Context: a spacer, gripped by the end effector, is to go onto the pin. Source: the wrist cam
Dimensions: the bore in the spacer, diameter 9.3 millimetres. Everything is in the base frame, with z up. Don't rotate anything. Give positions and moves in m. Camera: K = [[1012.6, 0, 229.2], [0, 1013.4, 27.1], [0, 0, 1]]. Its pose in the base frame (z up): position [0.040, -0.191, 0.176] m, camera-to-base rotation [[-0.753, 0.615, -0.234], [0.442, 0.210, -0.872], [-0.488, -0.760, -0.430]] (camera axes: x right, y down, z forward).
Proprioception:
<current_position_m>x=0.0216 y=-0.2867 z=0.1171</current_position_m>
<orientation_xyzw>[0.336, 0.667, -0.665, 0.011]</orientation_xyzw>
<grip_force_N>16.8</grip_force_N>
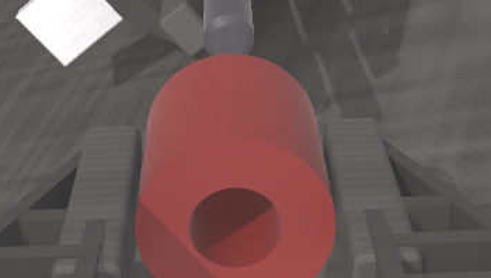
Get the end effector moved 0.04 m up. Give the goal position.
x=0.0216 y=-0.2867 z=0.1571
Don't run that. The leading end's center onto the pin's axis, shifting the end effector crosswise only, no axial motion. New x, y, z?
x=0.0216 y=-0.2867 z=0.1171
